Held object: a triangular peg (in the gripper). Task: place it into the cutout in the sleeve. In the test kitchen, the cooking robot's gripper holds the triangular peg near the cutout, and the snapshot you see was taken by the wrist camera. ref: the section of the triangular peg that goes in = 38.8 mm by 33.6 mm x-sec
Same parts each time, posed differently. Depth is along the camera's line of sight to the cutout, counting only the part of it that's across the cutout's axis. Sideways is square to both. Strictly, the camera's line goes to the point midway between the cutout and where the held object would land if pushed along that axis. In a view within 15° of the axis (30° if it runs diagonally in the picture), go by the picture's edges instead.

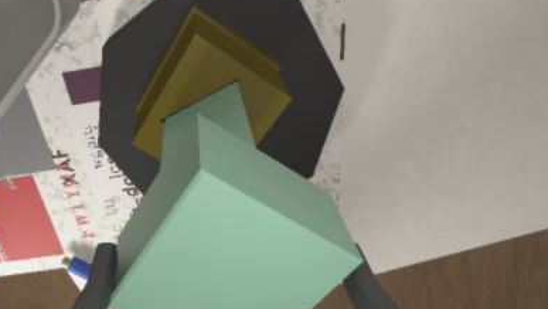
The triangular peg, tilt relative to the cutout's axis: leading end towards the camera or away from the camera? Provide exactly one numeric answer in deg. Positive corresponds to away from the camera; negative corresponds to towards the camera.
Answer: 0
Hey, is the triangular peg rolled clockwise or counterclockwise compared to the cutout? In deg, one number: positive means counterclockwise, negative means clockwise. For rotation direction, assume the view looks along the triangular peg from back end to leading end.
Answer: 0
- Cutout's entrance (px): (209,122)

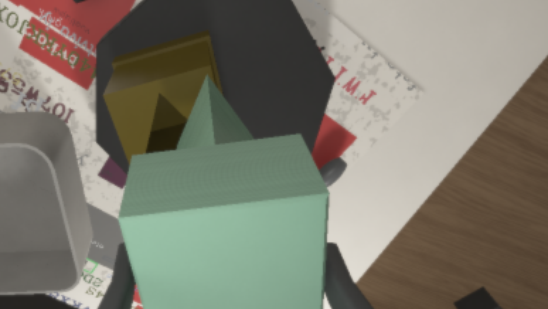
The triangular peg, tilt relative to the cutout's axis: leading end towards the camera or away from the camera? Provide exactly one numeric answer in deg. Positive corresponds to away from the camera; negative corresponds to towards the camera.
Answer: 0
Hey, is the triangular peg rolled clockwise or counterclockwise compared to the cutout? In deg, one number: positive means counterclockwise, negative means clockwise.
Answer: -7
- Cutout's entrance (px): (173,138)

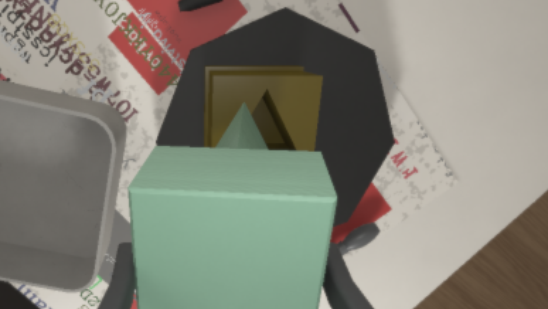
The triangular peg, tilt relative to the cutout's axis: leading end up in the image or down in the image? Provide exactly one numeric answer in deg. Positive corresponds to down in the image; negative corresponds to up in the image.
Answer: -5
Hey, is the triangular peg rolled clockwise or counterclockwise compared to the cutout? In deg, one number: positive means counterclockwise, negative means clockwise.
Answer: 0
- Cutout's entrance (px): (263,138)

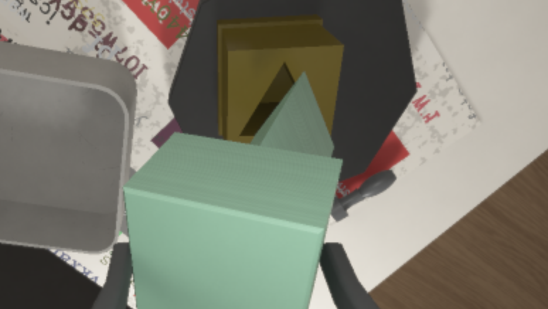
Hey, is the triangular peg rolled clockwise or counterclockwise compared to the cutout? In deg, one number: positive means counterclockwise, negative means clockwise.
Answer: -3
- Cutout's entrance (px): (280,111)

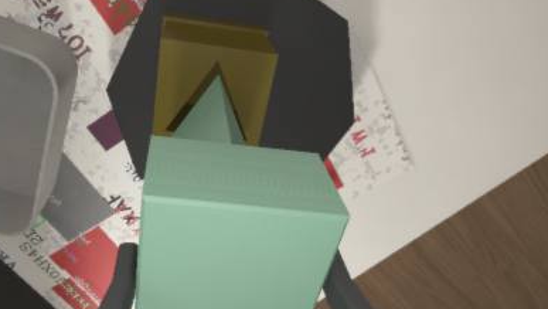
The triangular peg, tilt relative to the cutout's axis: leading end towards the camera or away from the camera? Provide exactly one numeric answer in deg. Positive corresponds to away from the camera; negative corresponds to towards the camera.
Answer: -2
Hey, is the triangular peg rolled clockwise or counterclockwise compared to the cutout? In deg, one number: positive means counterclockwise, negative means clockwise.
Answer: 1
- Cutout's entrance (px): (209,112)
